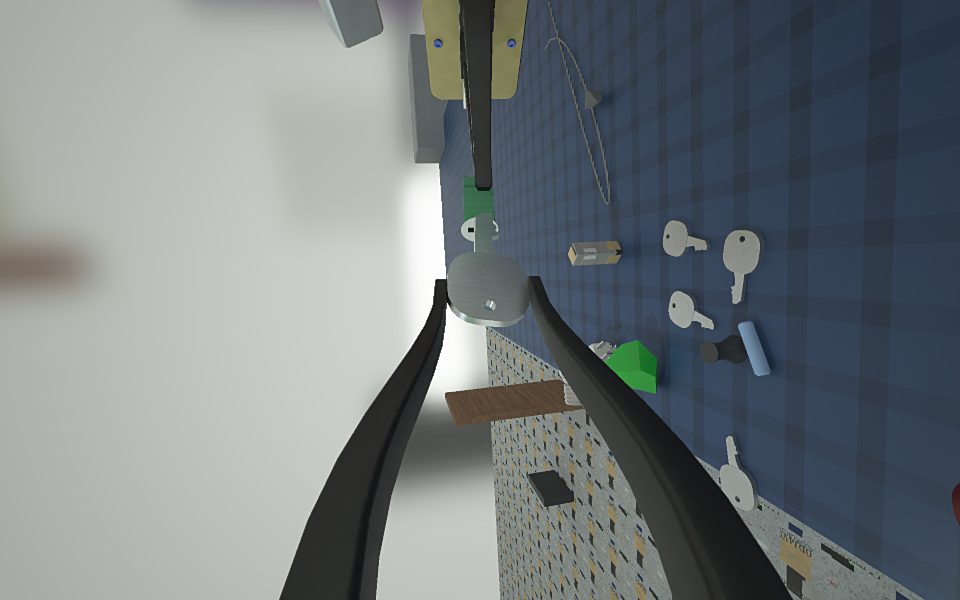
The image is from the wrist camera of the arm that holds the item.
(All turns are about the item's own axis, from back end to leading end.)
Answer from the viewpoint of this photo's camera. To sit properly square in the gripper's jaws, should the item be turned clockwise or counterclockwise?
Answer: counterclockwise
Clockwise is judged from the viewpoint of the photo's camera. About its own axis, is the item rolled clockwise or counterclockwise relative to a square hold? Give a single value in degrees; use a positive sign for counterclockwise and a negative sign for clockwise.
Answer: -11
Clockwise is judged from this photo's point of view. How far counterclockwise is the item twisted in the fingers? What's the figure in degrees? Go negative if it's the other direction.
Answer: -11
